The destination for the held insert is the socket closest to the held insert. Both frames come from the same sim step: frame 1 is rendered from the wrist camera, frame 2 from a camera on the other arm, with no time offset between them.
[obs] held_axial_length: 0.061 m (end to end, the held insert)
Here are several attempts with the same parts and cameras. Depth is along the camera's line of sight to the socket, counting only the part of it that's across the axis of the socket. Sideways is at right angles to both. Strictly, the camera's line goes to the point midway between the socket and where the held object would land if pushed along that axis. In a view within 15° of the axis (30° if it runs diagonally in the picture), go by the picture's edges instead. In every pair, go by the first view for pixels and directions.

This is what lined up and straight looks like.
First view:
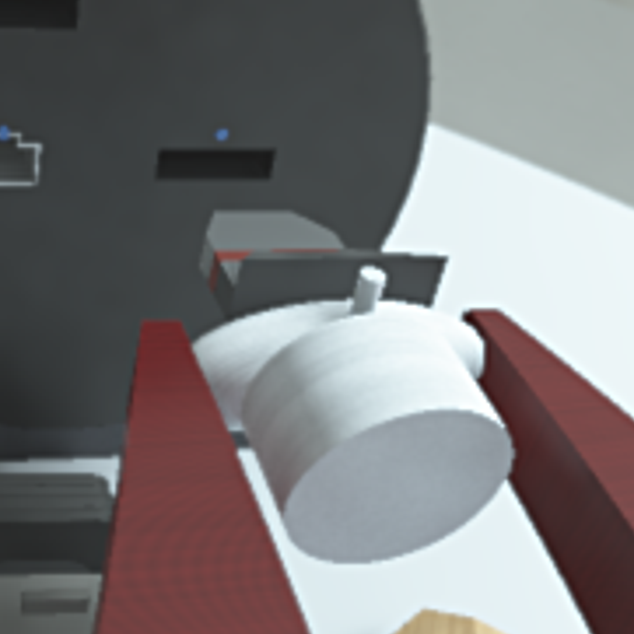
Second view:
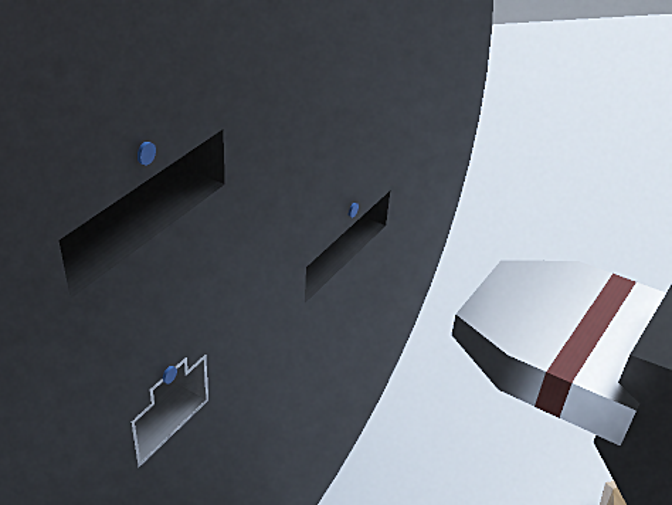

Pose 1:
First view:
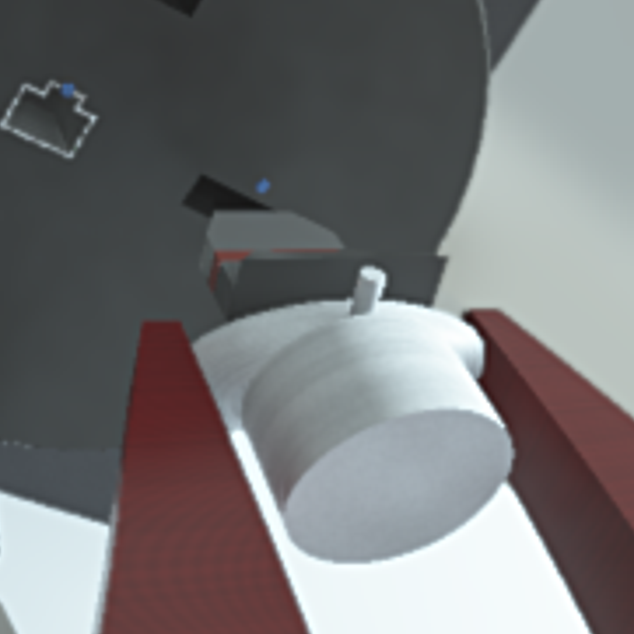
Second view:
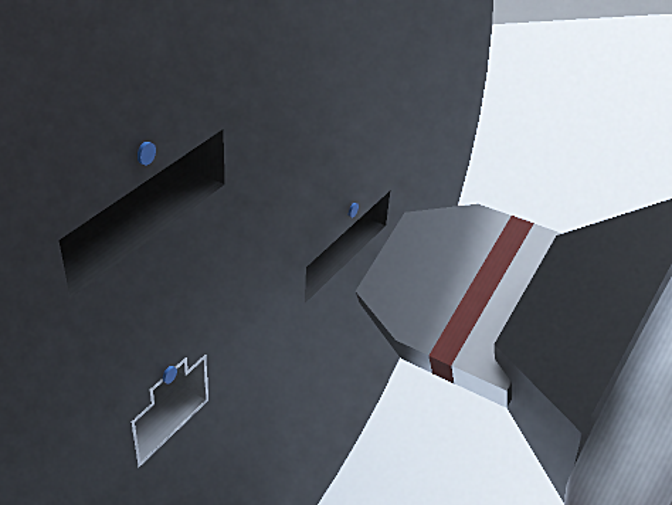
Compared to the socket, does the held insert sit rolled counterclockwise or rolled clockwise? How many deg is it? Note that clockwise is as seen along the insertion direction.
counterclockwise, 26 degrees
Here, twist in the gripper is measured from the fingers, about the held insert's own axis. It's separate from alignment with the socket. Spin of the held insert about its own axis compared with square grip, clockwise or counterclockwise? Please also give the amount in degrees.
0 degrees
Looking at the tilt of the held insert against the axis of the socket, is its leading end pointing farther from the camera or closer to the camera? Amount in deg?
0 degrees

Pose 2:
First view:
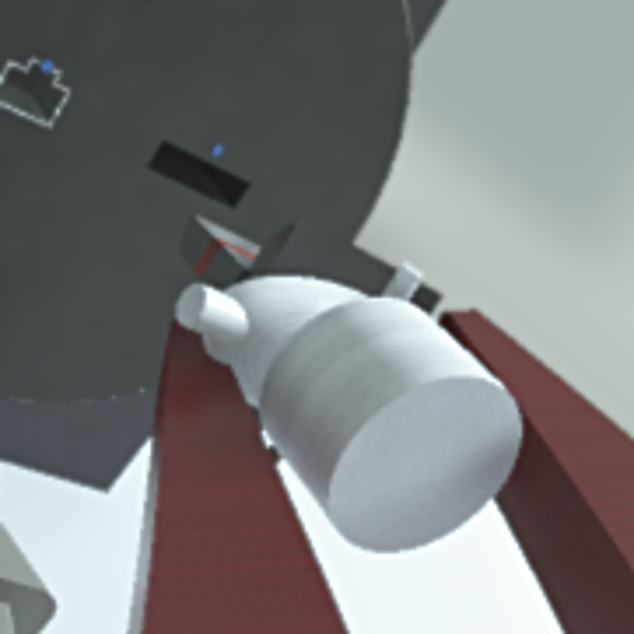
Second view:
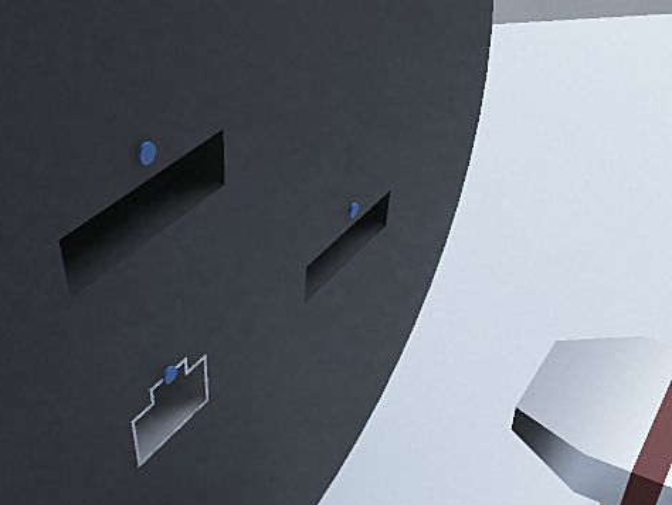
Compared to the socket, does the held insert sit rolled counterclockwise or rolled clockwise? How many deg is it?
clockwise, 1 degree
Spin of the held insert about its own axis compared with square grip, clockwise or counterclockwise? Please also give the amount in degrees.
clockwise, 27 degrees

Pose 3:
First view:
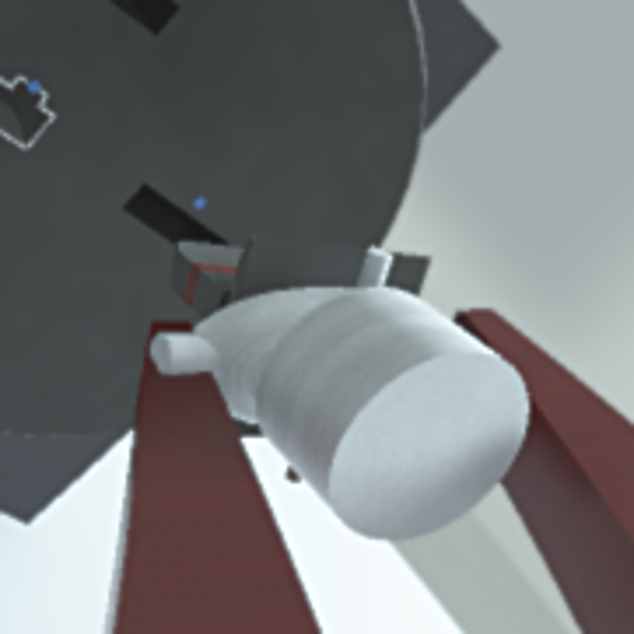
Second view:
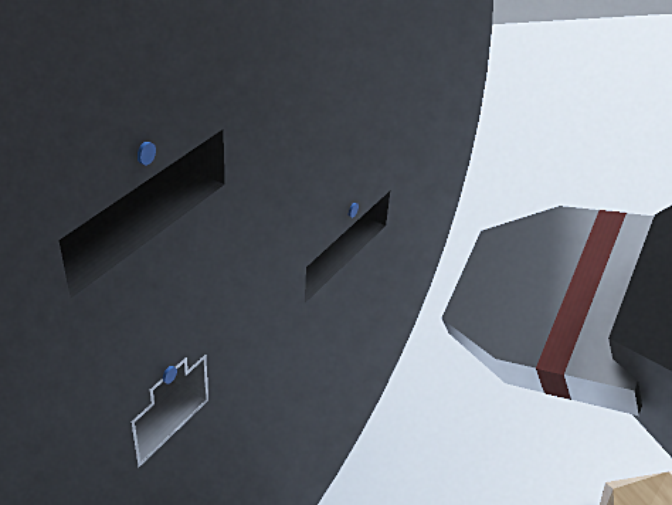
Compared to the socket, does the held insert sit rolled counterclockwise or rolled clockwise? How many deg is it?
counterclockwise, 24 degrees
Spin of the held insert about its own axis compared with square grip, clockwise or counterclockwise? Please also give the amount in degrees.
clockwise, 10 degrees
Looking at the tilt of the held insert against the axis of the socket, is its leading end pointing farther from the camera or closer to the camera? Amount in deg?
farther, 4 degrees

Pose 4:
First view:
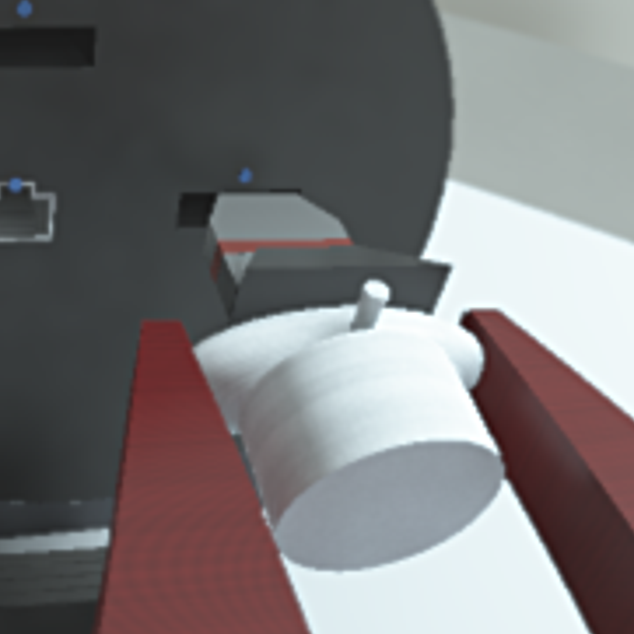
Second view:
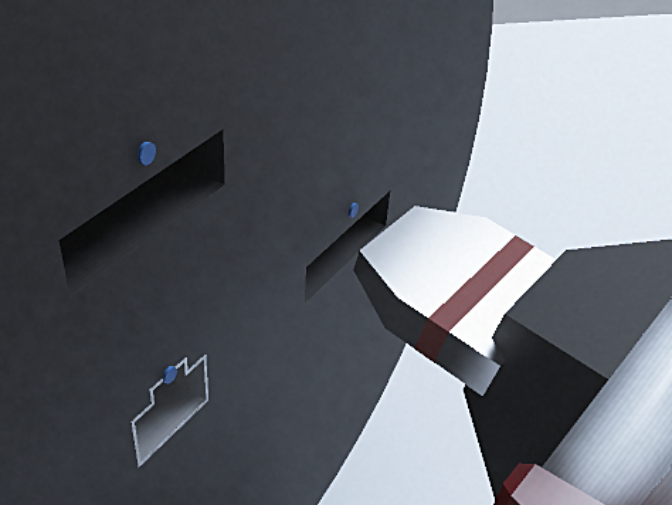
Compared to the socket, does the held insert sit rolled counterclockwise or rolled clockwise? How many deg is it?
0 degrees
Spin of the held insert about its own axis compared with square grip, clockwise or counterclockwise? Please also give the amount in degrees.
0 degrees
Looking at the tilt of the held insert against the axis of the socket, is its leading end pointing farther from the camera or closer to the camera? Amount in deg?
closer, 4 degrees

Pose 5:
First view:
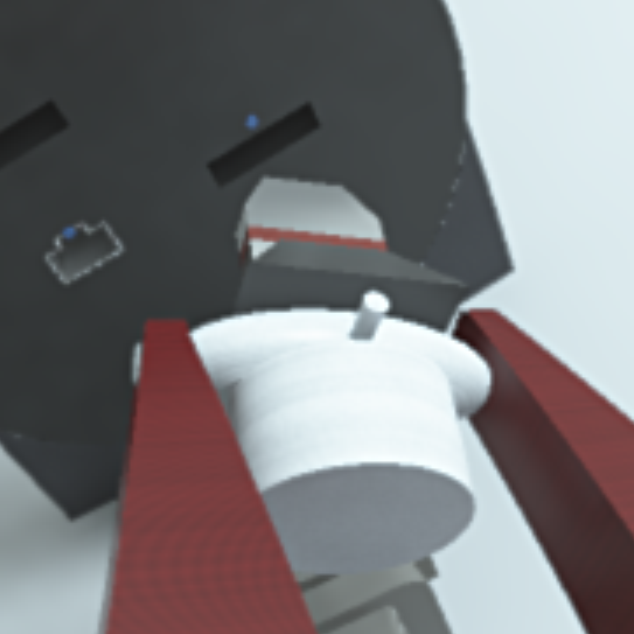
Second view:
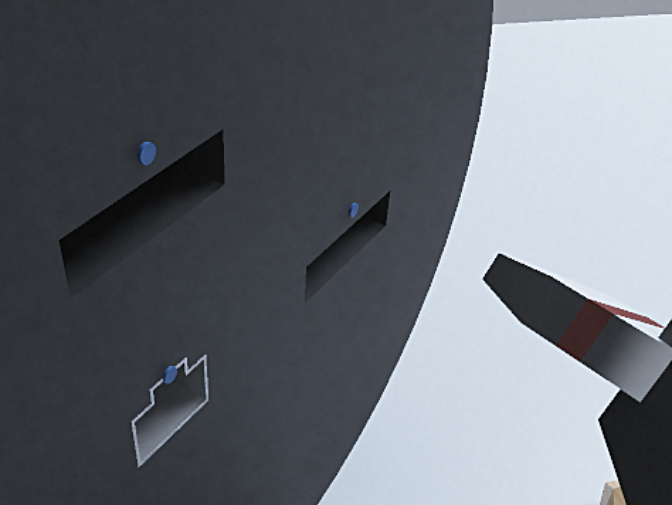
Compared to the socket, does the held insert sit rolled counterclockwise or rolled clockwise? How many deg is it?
clockwise, 36 degrees
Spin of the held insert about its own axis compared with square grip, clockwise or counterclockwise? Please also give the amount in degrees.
counterclockwise, 1 degree
